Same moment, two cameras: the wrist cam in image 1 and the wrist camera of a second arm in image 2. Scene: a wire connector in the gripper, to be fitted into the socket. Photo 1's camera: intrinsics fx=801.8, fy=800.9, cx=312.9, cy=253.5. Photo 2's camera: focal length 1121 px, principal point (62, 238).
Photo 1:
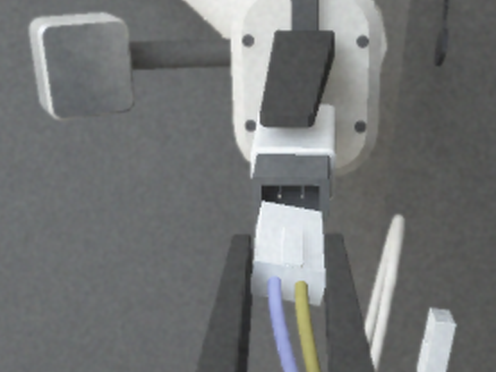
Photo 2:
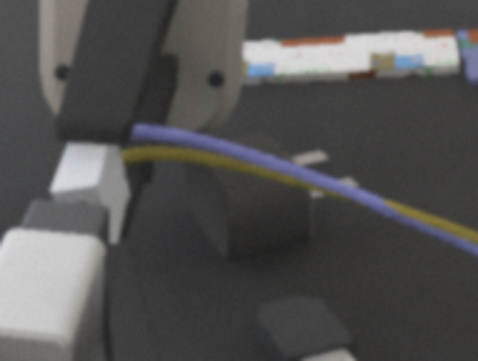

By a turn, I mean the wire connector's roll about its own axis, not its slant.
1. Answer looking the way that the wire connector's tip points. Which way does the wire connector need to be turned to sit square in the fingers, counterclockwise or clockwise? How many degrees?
Counterclockwise, 13°
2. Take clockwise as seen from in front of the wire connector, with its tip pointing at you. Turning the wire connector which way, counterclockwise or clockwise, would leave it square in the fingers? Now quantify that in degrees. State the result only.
Clockwise, 13°
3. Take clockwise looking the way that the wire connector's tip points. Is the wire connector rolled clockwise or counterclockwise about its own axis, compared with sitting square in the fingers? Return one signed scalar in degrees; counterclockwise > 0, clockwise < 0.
-13
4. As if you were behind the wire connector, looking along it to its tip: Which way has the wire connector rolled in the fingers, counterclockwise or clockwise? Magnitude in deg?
Clockwise, 13°
